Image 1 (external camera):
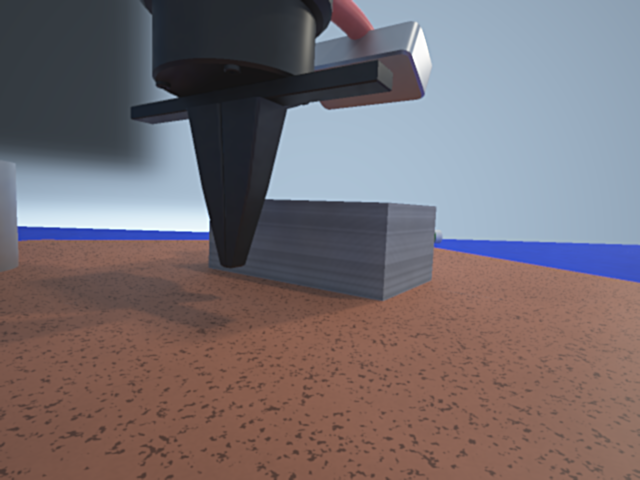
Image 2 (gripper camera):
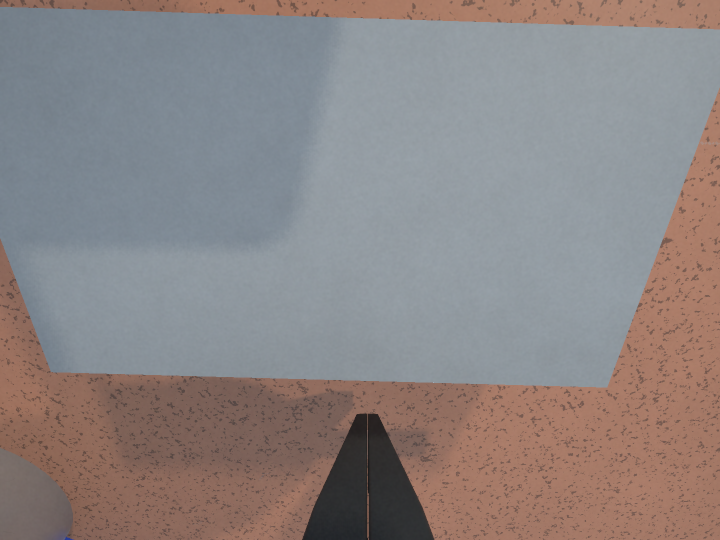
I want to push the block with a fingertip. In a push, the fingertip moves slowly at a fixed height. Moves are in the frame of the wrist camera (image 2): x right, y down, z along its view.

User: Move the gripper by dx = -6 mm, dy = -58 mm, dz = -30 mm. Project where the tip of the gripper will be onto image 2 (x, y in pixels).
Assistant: (342, 205)

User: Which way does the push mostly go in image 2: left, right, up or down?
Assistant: up

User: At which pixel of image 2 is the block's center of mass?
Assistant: (336, 195)

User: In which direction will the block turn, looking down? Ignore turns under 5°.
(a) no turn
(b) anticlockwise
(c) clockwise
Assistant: a

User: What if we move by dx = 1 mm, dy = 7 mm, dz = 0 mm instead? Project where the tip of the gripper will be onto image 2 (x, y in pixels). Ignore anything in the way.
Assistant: (370, 444)

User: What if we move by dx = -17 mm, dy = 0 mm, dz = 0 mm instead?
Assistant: (308, 421)
